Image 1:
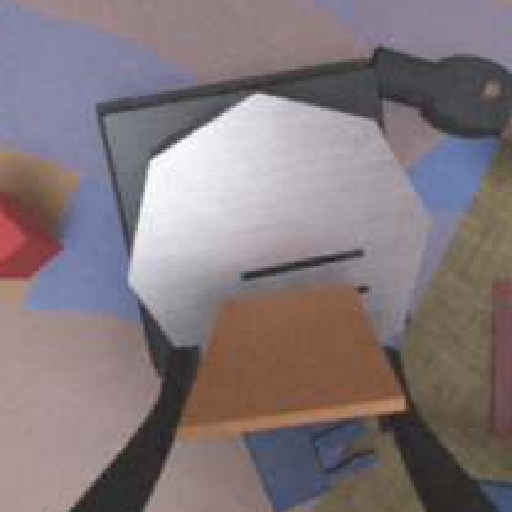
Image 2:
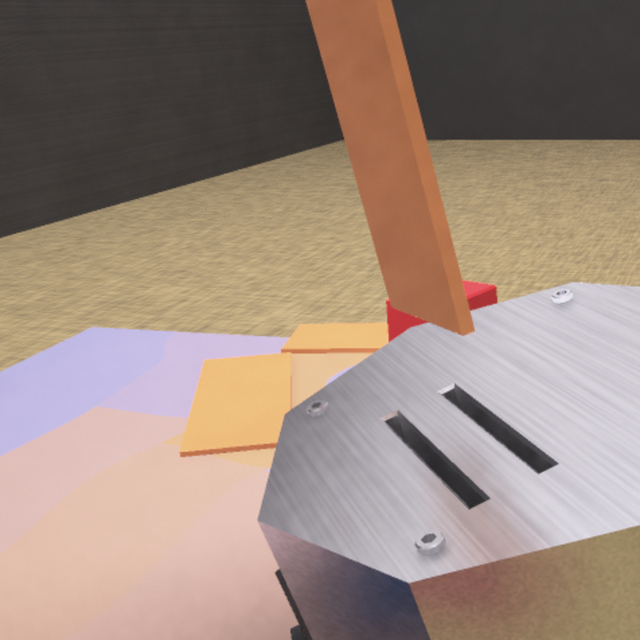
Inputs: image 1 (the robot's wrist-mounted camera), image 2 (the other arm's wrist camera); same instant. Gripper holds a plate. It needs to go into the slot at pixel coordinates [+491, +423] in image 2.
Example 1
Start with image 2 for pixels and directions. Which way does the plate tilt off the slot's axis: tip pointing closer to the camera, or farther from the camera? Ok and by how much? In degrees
10 degrees closer
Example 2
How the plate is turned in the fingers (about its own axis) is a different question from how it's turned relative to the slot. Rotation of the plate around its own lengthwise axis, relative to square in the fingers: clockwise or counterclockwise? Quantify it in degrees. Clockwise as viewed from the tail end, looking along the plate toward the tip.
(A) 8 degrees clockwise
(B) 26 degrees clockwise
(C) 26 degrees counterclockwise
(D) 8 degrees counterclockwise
D
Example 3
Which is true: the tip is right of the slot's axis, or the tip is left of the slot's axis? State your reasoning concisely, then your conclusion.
Tip at [428, 318], slot at [491, 423]
Gap along the axis ≈ 18.5 mm
Pushed straight in, it lands at [459, 413]
Its miss has a component of 28.0 px left
Scale that way ≈ 5.87 px/mm
Offset = 28.0 / 5.87 = 4.8 mm
Answer: Left
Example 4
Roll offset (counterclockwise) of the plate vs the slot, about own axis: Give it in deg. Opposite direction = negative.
-2
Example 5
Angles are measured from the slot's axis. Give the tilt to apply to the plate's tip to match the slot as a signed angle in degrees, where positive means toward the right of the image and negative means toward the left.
+3°
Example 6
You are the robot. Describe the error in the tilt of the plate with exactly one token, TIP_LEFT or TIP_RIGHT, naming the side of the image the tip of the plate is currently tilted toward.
TIP_LEFT
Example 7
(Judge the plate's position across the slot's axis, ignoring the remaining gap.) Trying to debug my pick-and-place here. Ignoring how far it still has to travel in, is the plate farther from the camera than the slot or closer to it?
Farther
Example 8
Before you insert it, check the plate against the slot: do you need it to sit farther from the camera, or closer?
Closer
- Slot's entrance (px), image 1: [303, 265]
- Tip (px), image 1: [288, 295]
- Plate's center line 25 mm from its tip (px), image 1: [288, 315]
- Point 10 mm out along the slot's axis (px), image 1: [309, 273]
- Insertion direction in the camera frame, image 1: [-0.16, -0.22, 0.96]
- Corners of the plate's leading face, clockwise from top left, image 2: [391, 308], [402, 304], [475, 332], [462, 336]
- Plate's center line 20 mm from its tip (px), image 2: [396, 199]
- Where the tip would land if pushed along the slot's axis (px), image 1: [278, 278]
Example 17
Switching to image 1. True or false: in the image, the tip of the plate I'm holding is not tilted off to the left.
True
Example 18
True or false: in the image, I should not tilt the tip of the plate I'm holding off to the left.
False
